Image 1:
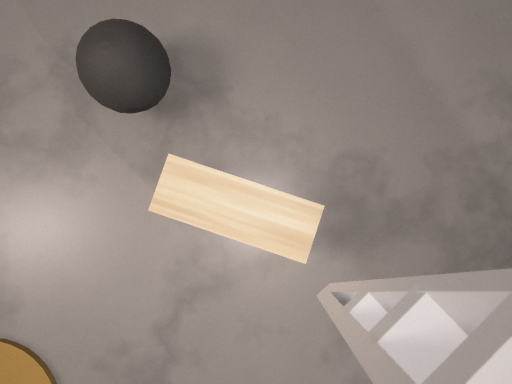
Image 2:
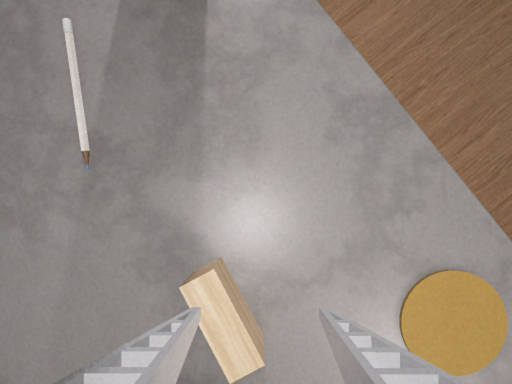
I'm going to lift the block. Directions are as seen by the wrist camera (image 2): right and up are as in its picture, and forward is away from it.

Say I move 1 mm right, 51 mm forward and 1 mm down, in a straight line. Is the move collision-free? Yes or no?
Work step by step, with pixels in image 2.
Path of the gripper's tip: (259, 312) to (259, 284)
Height above the table: 117 mm to 66 mm
Nothing is in the way.
Answer: Yes

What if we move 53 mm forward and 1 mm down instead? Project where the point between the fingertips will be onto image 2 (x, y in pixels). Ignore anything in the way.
(258, 283)

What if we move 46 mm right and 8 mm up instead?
(348, 297)

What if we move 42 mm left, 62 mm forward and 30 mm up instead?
(200, 236)

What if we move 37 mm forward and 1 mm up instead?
(259, 288)
